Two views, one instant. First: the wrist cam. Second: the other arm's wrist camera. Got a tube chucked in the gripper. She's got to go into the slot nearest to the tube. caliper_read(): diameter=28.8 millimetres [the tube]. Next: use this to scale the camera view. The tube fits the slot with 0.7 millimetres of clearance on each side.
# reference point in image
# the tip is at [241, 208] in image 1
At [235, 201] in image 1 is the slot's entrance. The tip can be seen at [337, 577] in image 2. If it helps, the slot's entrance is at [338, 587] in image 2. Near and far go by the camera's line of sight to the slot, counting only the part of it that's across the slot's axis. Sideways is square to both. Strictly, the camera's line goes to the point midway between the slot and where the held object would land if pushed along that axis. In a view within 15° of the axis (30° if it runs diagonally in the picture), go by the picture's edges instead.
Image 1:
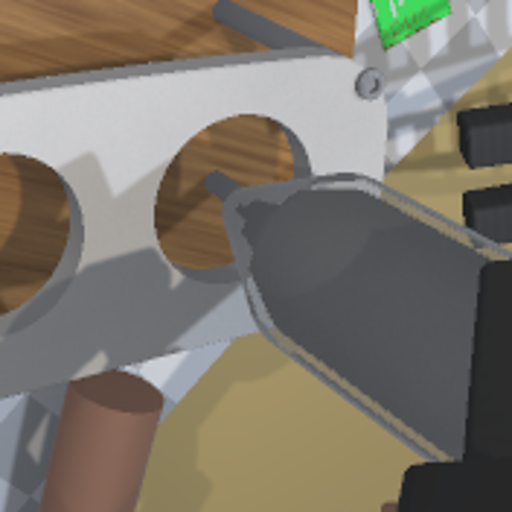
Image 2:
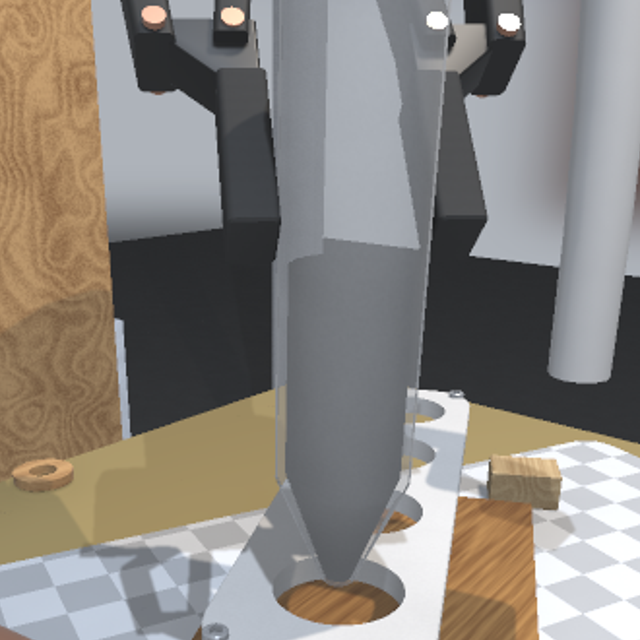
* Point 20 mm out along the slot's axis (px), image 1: [295, 246]
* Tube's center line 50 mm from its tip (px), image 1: [431, 330]
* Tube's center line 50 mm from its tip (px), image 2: [347, 367]
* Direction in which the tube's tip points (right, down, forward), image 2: [-0.02, 0.91, 0.42]
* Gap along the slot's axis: 2.5 mm
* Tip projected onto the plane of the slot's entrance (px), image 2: [337, 586]
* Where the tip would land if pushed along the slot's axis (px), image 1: [234, 203]
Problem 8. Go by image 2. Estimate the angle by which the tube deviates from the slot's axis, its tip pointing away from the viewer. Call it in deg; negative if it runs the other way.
3
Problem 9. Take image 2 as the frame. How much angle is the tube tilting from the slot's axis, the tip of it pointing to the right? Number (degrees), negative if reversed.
-1
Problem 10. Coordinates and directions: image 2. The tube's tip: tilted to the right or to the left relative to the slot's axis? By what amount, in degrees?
Left, 1°
